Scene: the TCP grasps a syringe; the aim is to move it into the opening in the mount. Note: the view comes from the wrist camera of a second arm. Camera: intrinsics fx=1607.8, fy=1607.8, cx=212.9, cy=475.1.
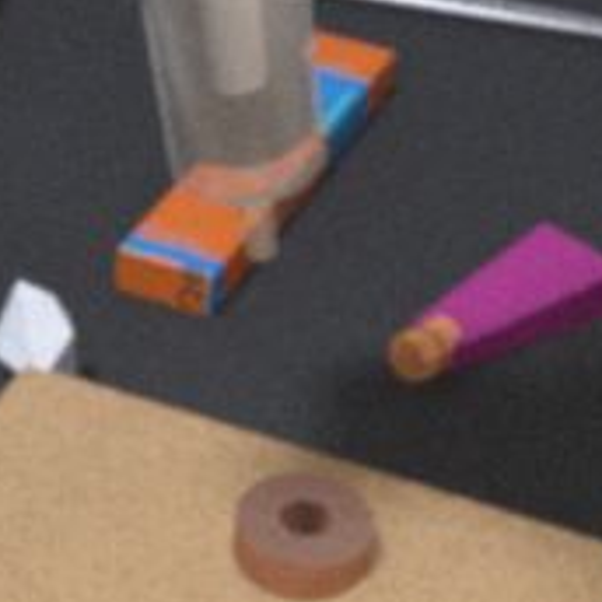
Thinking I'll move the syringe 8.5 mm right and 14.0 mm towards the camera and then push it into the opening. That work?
Not yet. Tilt the syringe's top 11° right and 6° away from the camera, pivoting on its bottom. Then make that move, and guide it straight in.
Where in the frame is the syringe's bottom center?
x=261, y=251
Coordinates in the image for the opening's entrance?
x=305, y=518
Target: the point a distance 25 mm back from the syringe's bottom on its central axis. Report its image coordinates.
x=233, y=55
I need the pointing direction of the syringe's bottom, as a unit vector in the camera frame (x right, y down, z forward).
[0.13, 0.68, 0.72]
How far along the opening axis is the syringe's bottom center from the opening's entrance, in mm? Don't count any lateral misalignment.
26.3 mm
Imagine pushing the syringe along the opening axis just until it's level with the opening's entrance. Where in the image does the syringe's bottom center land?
x=242, y=432
